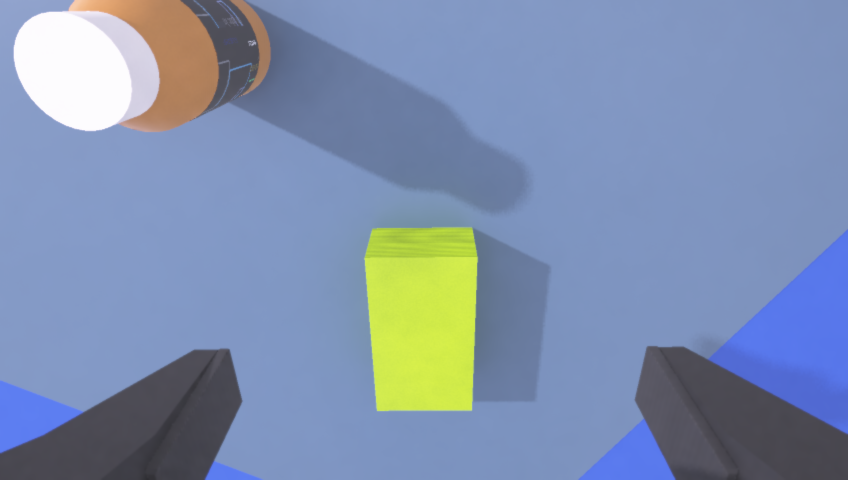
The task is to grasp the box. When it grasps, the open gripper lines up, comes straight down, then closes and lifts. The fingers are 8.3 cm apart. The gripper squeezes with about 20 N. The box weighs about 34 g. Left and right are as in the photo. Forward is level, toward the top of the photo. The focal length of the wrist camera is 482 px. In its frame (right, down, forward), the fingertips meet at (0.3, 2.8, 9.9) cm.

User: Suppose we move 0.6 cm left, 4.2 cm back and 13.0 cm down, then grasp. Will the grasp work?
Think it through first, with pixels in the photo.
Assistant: Open fingertips: (336, 258) and (507, 256)
Their height above the table: 0.9 cm
Way in: clear.
The fingers overlap it by 2.2 cm from their tips.
Width at the pads: 4.8 cm
Once gripped, the pads press on it head-on.
Weight: about 34 g
Center of mass: (423, 321), 3.4 cm horizontally from the middle of where it's gripped
The pads can hold that.
Answer: Yes
